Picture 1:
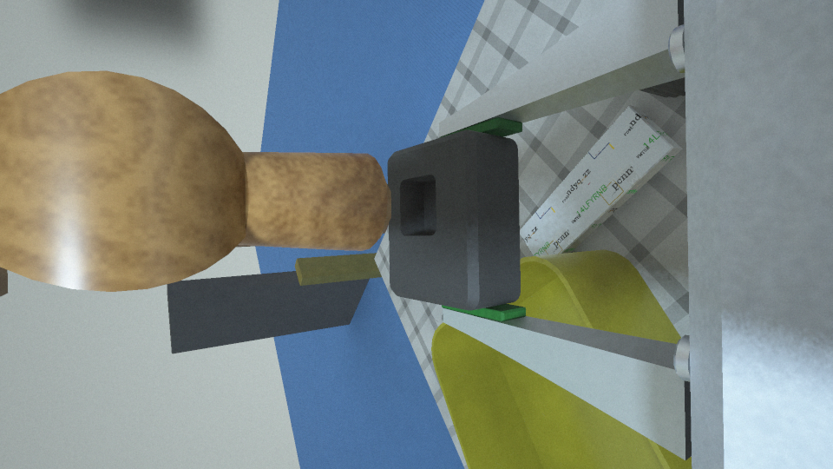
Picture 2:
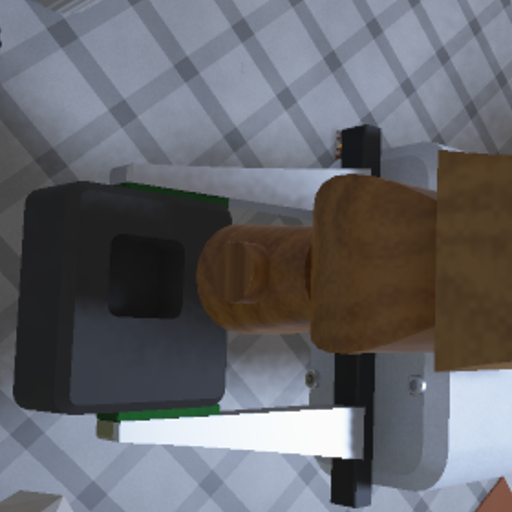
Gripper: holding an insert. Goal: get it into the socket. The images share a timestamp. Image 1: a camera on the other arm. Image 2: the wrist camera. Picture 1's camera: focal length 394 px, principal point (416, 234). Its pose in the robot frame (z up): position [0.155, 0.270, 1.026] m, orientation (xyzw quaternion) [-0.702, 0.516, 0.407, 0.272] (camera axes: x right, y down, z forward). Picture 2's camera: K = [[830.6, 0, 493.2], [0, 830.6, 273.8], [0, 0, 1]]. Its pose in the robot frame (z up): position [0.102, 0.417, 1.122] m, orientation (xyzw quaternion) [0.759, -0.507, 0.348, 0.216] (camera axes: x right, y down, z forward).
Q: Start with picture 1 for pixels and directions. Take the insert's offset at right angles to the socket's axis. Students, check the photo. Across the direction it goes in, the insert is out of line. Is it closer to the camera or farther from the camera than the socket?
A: Closer
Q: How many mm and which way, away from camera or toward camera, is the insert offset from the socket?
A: 7.9 mm toward the camera.
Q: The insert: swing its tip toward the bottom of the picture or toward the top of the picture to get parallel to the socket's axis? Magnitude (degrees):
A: 0 degrees
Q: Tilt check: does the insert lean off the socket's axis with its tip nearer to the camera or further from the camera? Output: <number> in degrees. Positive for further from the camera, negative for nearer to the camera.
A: 0
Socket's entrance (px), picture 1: (417, 206)
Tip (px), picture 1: (382, 205)
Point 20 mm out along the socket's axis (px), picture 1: (345, 204)
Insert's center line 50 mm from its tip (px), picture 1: (72, 195)
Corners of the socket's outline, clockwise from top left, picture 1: (399, 180), (435, 173), (436, 235), (400, 236)
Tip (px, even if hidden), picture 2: (237, 281)
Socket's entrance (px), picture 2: (147, 277)
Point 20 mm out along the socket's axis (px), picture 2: (216, 273)
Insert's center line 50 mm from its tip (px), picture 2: (457, 271)
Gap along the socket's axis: 15.3 mm
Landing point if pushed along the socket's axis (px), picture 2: (185, 284)
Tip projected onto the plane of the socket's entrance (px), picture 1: (437, 207)
